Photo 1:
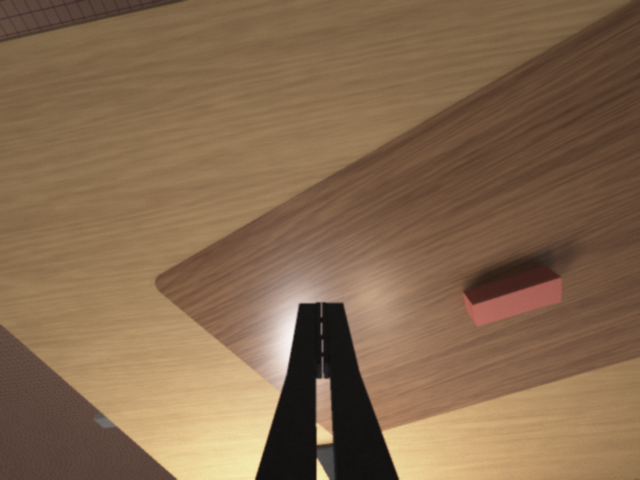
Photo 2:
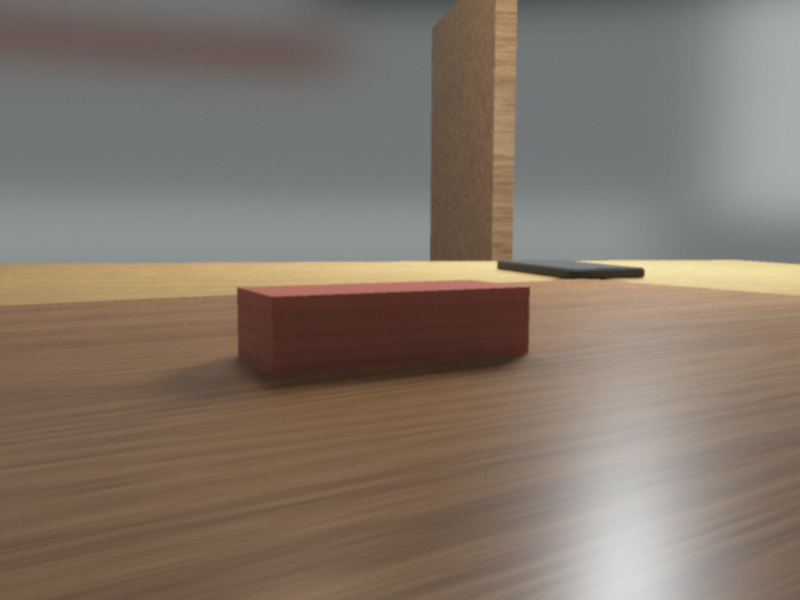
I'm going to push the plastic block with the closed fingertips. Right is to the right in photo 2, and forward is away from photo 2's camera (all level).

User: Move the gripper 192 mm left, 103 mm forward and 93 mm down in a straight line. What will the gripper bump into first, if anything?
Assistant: Nothing
